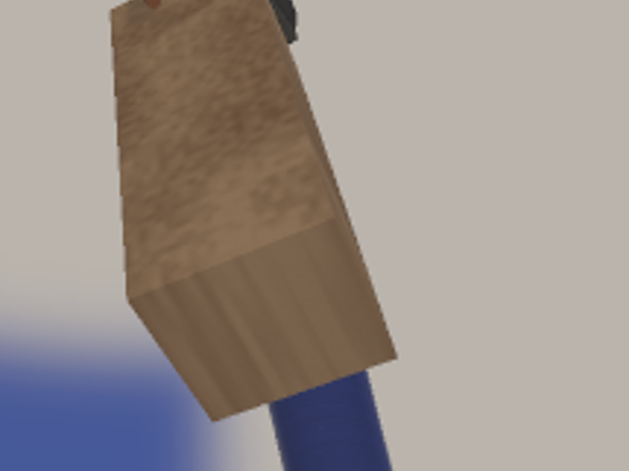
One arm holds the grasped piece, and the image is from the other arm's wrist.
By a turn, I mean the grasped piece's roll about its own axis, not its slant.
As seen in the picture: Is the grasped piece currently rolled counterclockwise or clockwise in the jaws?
clockwise
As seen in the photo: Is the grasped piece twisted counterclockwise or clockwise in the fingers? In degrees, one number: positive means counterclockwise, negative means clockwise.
-11
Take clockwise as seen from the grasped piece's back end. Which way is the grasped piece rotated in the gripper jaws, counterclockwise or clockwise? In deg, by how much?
11° counterclockwise
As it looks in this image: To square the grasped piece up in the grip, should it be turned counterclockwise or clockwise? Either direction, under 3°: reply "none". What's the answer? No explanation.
counterclockwise
